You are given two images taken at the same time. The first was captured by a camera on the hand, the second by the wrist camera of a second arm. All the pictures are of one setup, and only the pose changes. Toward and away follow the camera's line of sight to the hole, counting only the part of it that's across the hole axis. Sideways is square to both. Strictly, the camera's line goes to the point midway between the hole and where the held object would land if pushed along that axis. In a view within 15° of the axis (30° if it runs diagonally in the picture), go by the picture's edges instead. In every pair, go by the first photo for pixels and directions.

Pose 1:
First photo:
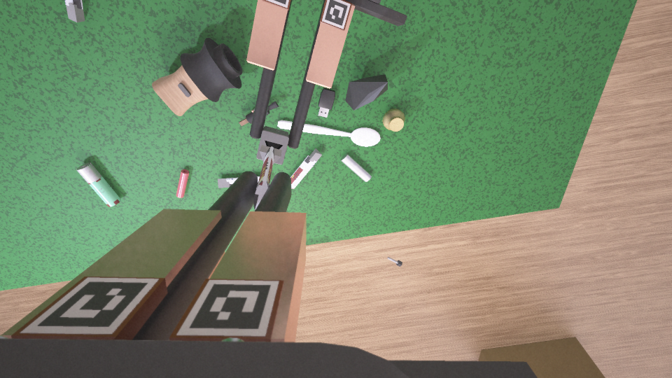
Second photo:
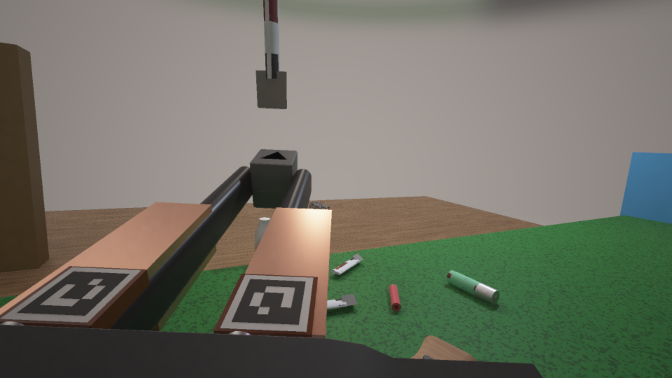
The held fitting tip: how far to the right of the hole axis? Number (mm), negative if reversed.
0

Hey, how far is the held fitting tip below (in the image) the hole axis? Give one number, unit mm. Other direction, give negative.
-2

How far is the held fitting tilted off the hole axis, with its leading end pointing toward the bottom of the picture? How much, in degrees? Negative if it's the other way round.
-3

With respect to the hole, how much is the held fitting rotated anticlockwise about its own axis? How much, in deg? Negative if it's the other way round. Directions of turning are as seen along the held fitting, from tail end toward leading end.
0

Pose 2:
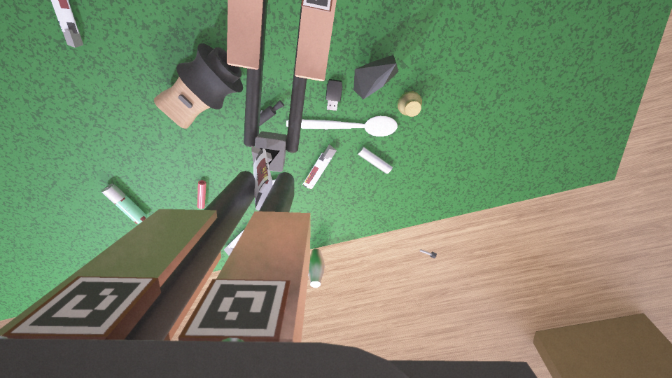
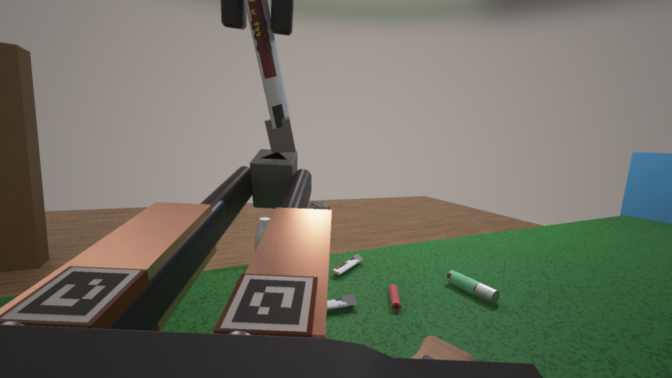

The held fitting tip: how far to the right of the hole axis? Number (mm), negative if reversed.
-6

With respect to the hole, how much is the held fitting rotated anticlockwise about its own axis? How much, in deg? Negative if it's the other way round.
-17
